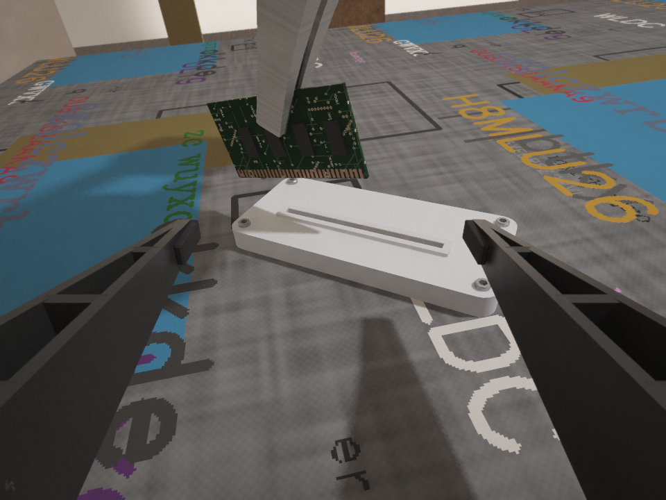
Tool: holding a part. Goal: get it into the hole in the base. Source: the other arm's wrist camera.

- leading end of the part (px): (297, 177)
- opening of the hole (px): (358, 226)
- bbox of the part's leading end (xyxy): [241, 176, 366, 179]
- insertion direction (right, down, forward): [0.06, 0.80, 0.60]
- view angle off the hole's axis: 55°
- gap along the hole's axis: 0.016 m
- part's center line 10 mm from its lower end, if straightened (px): (294, 154)
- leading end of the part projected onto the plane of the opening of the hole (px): (301, 210)
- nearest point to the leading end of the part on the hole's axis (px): (357, 191)
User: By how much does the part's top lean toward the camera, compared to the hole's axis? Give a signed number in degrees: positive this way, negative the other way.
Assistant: -4
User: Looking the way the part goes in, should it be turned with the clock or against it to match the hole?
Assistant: Against it
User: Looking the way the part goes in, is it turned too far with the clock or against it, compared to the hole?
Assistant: With it
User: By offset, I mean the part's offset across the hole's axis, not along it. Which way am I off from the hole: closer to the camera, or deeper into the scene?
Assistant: Deeper into the scene.
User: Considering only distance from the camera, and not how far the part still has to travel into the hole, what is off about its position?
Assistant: It is too far from the camera
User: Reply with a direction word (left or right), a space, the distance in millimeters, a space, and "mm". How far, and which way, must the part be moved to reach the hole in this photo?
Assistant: right 23 mm
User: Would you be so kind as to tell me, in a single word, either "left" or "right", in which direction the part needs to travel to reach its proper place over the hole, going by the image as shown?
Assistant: right
